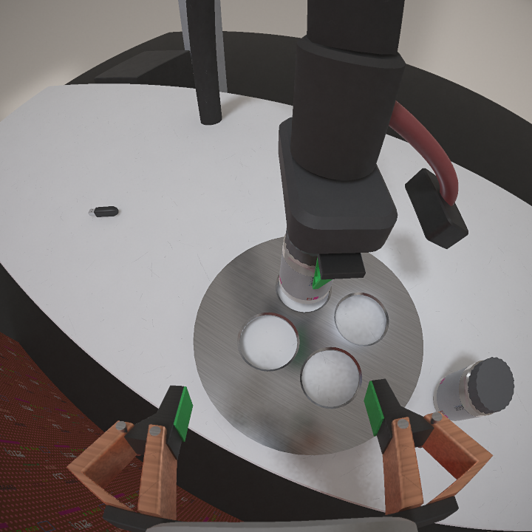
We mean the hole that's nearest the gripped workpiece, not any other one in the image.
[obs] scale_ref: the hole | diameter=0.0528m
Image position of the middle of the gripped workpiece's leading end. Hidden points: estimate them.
(304, 281)

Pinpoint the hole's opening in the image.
(303, 286)

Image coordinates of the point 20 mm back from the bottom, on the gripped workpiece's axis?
(307, 270)

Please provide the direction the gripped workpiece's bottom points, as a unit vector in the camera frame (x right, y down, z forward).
[-0.03, 0.58, 0.82]

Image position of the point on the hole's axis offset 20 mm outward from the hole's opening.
(306, 276)

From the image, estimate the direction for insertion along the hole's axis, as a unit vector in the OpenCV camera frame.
[0.00, 0.53, 0.85]

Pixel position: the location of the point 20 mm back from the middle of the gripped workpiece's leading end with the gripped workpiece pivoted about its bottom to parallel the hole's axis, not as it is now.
(307, 271)

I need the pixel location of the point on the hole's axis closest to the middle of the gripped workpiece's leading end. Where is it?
(305, 281)

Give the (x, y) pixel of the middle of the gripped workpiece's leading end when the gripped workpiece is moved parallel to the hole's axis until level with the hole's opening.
(303, 286)

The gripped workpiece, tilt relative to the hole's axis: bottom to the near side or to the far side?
Near side

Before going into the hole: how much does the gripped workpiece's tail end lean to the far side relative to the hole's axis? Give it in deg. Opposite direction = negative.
4

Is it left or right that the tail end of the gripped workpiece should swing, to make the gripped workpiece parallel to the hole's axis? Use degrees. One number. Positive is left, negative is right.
1

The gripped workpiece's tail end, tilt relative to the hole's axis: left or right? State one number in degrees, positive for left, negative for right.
-1
